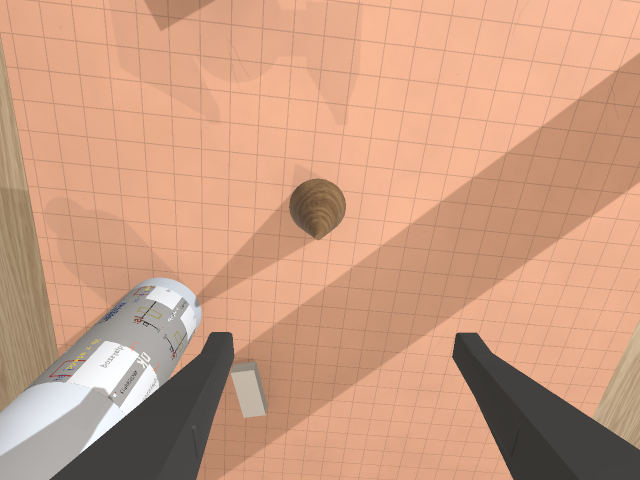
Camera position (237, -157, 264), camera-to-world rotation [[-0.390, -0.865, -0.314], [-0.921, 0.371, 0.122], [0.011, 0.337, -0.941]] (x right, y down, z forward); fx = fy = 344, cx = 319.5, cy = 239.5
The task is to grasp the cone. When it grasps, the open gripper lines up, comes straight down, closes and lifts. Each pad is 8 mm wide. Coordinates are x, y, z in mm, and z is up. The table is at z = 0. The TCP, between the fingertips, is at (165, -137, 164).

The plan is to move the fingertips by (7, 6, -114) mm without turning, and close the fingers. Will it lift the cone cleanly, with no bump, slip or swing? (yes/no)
yes
